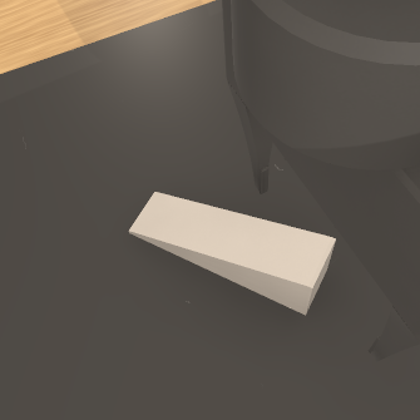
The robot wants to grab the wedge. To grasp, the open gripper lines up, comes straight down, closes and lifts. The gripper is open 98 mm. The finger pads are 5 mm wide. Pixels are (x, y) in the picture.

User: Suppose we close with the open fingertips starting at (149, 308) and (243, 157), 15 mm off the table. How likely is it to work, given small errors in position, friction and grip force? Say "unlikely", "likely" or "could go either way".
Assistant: could go either way
